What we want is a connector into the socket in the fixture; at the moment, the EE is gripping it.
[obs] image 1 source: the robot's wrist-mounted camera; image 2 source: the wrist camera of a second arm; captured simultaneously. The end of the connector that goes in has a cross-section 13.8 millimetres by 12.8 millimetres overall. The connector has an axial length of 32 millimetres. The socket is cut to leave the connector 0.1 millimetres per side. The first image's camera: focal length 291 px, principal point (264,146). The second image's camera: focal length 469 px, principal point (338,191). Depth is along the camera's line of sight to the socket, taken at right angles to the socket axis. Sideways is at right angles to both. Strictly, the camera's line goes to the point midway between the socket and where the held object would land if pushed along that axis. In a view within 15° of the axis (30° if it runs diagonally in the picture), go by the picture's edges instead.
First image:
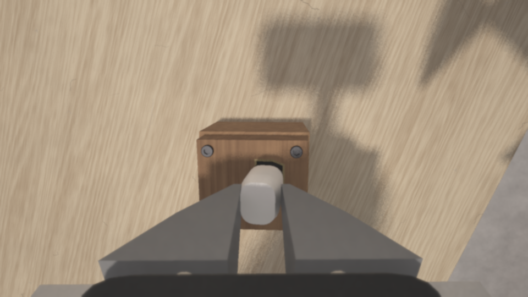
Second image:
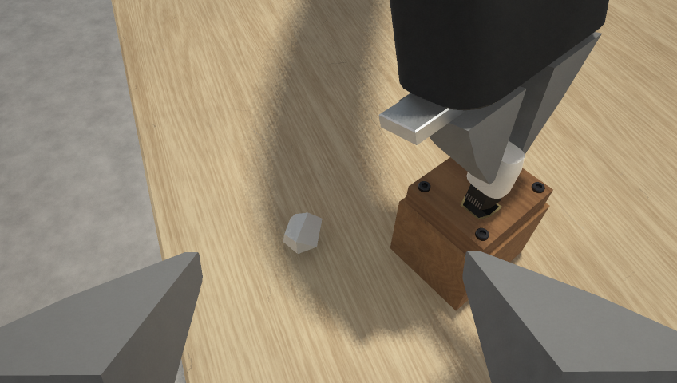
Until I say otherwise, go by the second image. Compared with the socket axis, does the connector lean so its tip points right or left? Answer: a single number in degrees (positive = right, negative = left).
-2

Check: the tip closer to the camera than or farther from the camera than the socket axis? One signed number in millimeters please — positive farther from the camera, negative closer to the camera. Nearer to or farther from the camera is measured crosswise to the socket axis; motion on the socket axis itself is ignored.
0
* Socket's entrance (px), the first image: (269,174)
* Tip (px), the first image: (269,178)
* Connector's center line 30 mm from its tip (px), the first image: (258,202)
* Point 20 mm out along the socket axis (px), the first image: (268,188)
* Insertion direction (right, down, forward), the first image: [0.05, -0.20, 0.98]
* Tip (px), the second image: (480,198)
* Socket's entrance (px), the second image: (479,204)
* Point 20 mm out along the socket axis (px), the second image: (490,178)
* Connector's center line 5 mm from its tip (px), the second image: (483,191)
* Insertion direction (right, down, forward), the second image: [-0.02, 0.62, 0.78]
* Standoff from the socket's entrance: 4 mm
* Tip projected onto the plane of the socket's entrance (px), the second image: (478,203)
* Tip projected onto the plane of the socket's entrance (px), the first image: (269,176)
